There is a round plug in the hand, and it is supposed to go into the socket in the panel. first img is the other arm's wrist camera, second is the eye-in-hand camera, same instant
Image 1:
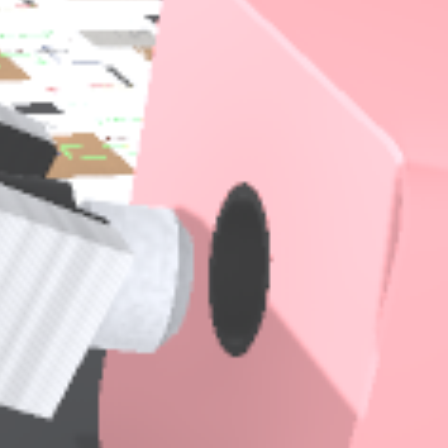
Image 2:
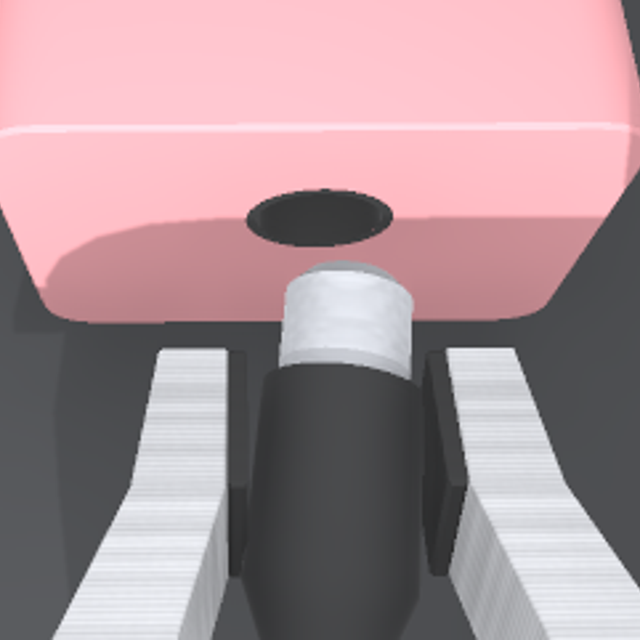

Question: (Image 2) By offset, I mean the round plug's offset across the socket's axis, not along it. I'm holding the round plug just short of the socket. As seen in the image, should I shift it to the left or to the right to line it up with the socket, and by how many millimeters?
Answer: To the left, 4 mm

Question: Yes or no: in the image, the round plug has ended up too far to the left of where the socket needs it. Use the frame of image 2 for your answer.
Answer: No

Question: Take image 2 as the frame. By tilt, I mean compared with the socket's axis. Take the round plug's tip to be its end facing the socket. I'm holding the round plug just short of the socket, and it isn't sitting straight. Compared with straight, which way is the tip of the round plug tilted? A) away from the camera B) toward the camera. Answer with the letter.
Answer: A

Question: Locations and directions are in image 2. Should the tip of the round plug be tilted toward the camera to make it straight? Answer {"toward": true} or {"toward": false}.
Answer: {"toward": true}

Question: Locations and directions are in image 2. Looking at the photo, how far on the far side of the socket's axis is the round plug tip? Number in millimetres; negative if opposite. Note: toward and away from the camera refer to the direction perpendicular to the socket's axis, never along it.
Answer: 0

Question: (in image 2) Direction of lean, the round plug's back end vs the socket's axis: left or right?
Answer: left

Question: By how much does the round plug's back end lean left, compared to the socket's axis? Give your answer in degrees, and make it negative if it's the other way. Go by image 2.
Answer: 7
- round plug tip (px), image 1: [179, 283]
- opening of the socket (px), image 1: [238, 270]
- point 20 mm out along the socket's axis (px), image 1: [66, 270]
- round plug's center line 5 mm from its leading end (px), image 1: [135, 279]
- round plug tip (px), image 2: [350, 279]
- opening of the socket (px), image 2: [319, 219]
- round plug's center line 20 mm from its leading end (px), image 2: [339, 443]
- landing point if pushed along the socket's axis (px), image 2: [346, 219]
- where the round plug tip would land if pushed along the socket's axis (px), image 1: [248, 283]

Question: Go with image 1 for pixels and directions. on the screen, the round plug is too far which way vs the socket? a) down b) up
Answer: a

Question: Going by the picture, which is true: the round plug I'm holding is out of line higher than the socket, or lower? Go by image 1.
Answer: lower
